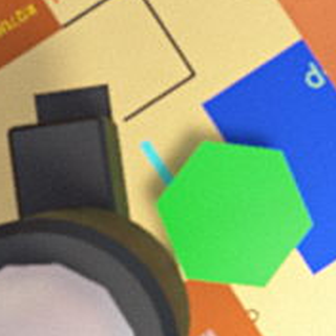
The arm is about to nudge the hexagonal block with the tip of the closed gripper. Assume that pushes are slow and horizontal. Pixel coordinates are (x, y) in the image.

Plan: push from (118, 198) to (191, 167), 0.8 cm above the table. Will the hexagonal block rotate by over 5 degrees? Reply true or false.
true
